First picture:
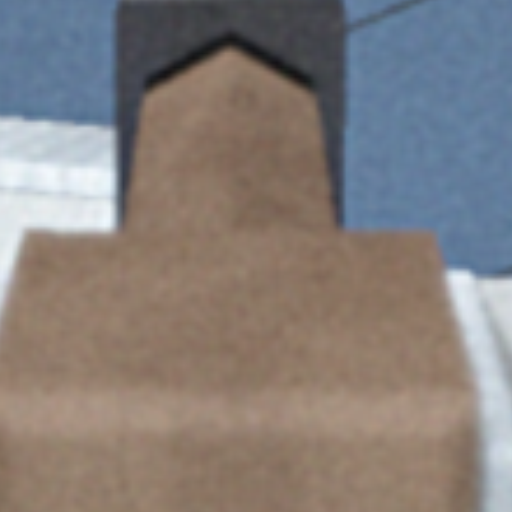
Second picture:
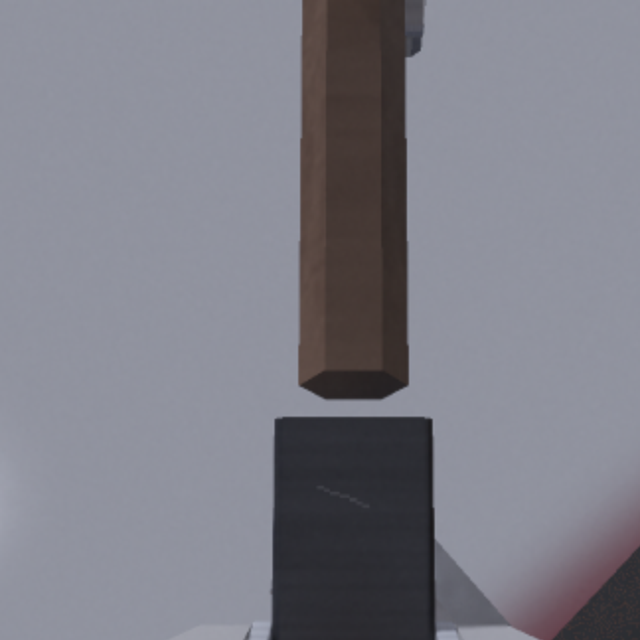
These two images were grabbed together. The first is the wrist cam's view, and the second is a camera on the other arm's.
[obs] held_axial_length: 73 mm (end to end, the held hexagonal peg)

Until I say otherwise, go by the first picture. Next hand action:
It's lined up and straight, so guide it straight in.
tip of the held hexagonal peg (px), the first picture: [229, 144]
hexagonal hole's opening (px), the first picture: [230, 125]
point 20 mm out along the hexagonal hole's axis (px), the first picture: [229, 204]
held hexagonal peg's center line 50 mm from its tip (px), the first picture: [228, 414]
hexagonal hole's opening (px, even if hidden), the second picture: [353, 436]
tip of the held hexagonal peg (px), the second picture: [353, 385]
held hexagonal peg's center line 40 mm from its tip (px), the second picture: [353, 33]
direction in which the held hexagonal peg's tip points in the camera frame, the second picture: [0.00, 0.98, -0.19]
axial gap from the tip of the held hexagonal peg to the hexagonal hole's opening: 5.4 mm
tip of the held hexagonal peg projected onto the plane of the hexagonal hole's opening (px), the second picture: [353, 436]
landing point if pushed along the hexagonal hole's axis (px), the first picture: [230, 125]
